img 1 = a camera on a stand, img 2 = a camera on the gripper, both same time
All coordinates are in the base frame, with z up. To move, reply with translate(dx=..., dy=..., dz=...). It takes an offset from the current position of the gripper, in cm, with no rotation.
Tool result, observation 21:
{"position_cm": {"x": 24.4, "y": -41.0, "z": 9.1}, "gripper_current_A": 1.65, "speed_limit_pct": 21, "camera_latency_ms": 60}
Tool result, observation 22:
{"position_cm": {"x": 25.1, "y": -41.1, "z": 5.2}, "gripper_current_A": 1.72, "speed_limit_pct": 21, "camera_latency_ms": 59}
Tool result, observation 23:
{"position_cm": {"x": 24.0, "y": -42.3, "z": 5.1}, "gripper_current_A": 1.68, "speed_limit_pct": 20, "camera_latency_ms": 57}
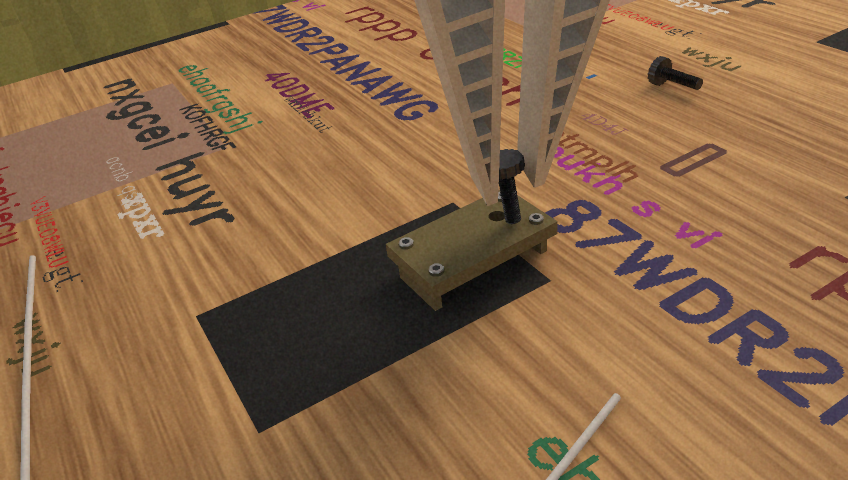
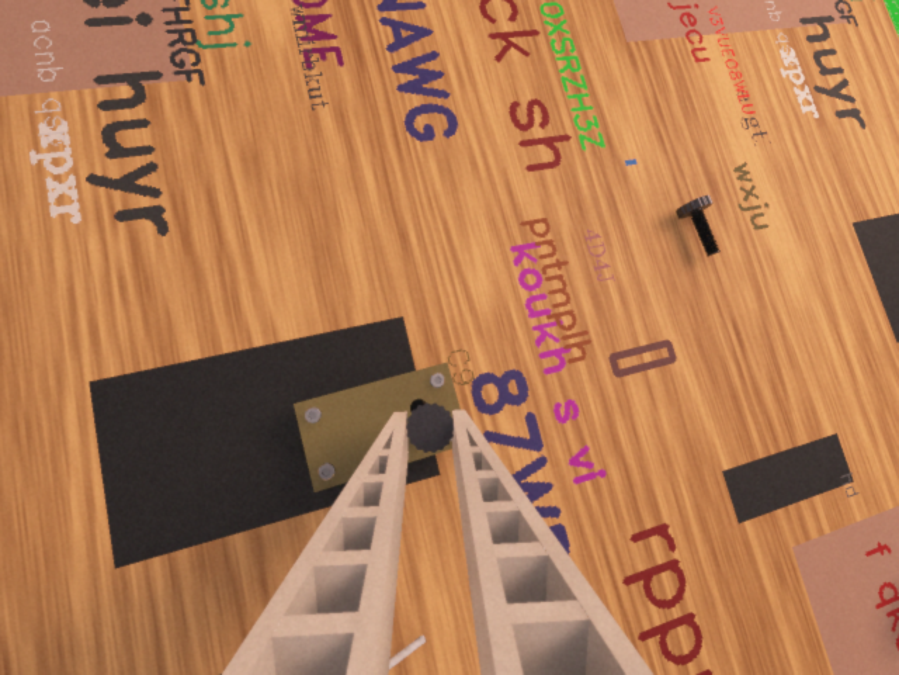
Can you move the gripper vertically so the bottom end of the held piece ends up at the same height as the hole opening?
translate(dx=0.0, dy=0.0, dz=-0.2)

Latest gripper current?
1.68 A
